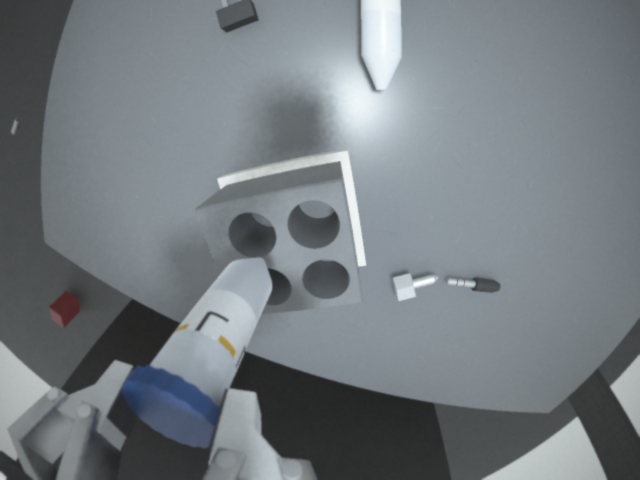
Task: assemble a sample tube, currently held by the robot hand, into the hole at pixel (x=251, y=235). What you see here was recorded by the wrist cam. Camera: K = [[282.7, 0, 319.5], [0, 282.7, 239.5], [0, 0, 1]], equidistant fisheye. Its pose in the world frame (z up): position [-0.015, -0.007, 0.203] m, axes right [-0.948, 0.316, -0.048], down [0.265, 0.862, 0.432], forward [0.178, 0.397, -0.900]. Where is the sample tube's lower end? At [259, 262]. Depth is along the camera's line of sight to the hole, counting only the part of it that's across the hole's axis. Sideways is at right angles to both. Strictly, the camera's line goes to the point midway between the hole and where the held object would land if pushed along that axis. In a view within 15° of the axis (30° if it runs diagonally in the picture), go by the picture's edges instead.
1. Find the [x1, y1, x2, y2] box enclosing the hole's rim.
[228, 212, 276, 257]
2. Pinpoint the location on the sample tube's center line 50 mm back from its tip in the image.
[227, 313]
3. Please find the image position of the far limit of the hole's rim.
[242, 254]
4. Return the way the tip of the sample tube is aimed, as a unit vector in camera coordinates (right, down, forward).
[0.08, -0.36, 0.93]
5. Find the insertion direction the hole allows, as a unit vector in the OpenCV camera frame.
[0.05, -0.43, 0.90]
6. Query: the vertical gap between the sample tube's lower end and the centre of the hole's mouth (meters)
0.0030 m
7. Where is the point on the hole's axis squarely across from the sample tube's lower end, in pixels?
[250, 238]
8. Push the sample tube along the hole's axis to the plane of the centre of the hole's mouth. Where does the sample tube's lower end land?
[260, 259]
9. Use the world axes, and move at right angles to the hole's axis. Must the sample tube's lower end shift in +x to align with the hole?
No
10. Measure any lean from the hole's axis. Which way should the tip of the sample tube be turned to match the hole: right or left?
Left
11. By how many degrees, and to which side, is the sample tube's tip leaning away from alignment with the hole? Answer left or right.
4 degrees, right
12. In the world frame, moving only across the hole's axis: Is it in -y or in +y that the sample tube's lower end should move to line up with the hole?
-y
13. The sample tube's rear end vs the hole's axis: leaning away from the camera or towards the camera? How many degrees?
Towards, 3 degrees
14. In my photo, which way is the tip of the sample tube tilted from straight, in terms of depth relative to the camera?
Away from the camera
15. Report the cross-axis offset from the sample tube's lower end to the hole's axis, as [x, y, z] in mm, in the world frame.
[-1.2, -15.6, 0.0]
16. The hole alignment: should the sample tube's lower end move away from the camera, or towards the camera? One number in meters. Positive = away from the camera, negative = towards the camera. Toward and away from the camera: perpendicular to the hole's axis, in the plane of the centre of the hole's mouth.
-0.0111
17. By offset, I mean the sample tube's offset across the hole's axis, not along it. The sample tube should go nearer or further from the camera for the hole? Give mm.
Nearer, 11.1 mm.
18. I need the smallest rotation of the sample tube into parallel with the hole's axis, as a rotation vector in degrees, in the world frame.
[-5, -1, 0]
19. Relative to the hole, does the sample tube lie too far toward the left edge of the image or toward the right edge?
It lies too far toward the right edge.
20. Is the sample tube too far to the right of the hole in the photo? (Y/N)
Y
